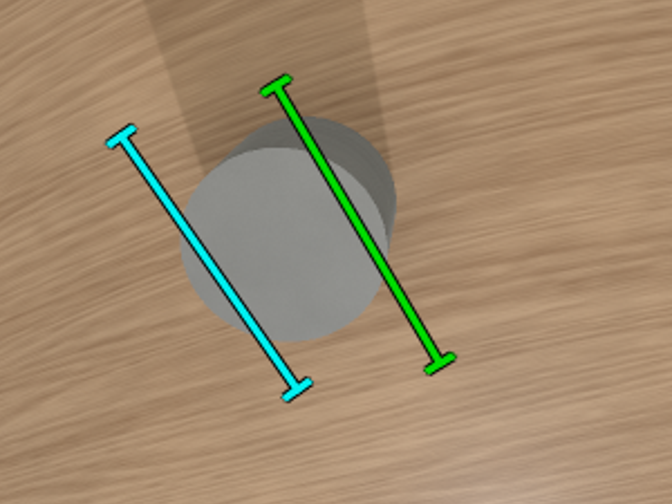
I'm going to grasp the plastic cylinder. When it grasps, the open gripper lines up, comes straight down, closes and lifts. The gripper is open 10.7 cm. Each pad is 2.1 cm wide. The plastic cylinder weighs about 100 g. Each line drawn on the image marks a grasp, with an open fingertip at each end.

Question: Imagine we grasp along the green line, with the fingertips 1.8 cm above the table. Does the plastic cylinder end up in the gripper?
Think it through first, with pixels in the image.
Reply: Open fingertips: [275, 85] and [440, 363]
Way in: clear.
The fingers overlap it by 2.2 cm from their tips.
Width at the pads: 5.7 cm
Once gripped, the pads press on it about 20° from head-on.
Weight: about 100 g
Center of mass: [294, 225], 1.7 cm horizontally from the middle of where it's gripped
The pads can hold that.
Answer: Yes
